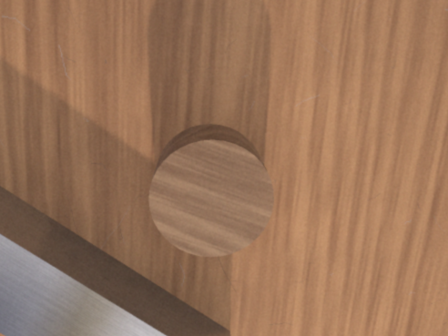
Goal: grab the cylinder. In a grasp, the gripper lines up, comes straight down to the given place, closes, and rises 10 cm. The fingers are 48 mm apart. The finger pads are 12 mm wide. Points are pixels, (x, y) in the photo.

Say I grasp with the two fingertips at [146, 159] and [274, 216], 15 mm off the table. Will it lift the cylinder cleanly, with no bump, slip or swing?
Yes
